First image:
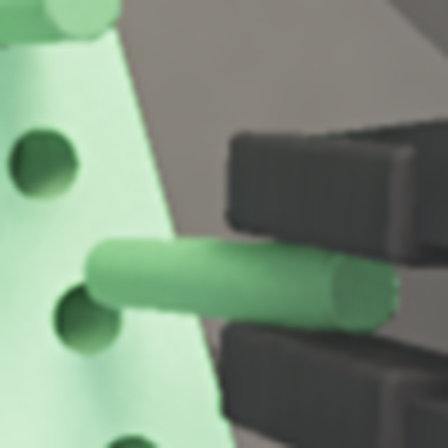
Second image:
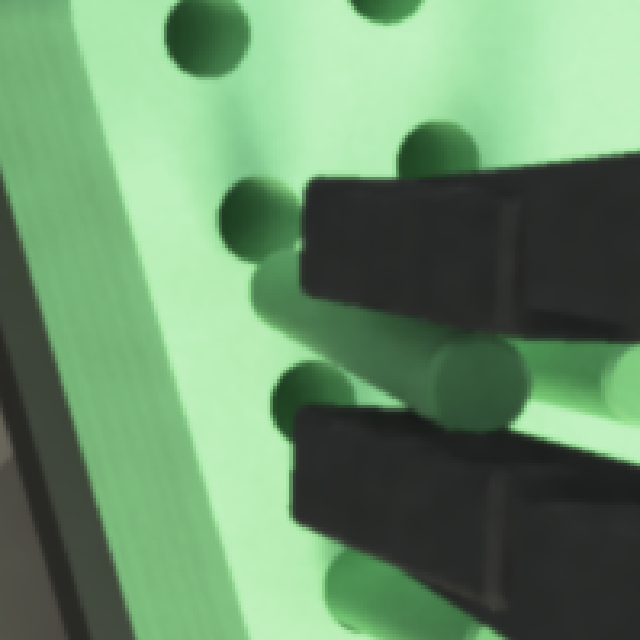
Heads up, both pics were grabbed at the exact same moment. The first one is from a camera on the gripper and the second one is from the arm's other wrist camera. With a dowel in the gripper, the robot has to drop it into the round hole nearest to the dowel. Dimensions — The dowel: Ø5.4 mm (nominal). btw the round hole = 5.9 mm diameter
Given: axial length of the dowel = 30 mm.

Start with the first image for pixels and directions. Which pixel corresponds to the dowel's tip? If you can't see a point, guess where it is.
[112, 272]
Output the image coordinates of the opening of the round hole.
[87, 318]
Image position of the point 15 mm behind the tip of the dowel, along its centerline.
[225, 280]
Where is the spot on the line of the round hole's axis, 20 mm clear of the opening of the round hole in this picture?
[201, 358]
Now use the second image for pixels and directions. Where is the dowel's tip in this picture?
[289, 289]
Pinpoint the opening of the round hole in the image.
[260, 219]
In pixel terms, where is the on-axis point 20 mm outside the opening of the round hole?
[415, 241]
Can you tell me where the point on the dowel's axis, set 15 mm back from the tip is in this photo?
[375, 333]
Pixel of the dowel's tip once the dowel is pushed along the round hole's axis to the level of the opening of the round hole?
[258, 283]
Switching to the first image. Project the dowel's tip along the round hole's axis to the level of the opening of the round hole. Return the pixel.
[89, 265]
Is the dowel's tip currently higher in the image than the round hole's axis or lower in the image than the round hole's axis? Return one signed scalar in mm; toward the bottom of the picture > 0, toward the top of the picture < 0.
-4.0
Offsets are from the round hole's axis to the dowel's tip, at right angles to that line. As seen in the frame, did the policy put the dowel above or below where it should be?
Above
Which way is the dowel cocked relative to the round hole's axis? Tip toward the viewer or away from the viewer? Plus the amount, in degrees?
6° toward
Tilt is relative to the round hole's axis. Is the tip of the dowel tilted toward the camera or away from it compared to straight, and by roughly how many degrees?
Toward the camera, 6°
